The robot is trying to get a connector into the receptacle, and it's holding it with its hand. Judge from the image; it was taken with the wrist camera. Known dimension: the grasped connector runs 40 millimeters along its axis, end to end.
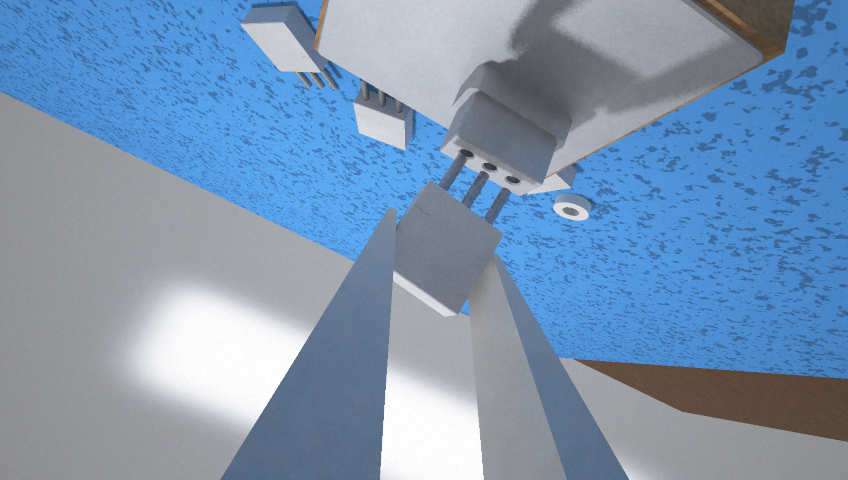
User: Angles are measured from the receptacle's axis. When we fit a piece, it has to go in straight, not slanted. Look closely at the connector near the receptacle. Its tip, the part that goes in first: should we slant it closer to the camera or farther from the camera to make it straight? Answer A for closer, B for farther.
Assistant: A
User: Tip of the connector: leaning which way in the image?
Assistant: Right
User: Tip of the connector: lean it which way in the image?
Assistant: Left
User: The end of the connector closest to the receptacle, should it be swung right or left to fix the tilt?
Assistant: It should be swung left.
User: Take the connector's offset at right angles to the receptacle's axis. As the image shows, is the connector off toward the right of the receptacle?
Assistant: No
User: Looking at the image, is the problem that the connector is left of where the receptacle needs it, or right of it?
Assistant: It's left of it.
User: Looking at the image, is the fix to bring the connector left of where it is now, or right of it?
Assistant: The fix is to bring it right.
